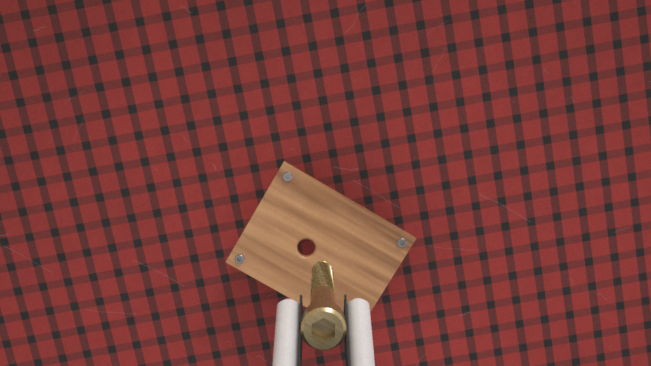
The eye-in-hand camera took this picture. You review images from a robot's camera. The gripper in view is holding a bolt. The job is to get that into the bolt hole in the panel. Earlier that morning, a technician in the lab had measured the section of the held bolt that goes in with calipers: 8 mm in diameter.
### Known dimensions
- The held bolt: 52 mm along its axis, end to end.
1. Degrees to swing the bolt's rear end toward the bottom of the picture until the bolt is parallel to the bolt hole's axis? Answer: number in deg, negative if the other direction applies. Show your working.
Tip at (322, 270)
50 mm back along its center line: (323, 327)
If it were straight, that would be at (322, 326)
The difference has a component of 1.1 px toward the bottom of the picture
At about 3.5 px/mm, that's 1.1 / 3.5 = 0.3 mm
Its rear end leans asin(0.3 / 50) = 0° that way
So: 0

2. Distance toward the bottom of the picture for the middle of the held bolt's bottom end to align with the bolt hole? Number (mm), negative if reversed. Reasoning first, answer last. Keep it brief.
Tip at (322, 270), bolt hole at (306, 248)
Gap along the axis ≈ 73.9 mm
Pushed straight in, it lands at (322, 227)
Its miss has a component of 21.2 px toward the top of the picture
Scale that way ≈ 1.9 px/mm
Offset = 21.2 / 1.9 = 11.2 mm
So: 11.2
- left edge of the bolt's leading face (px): (312, 270)
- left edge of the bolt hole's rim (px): (296, 248)
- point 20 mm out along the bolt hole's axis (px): (304, 259)
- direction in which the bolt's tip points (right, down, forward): [-0.01, -0.14, 0.99]
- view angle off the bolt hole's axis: 15 degrees
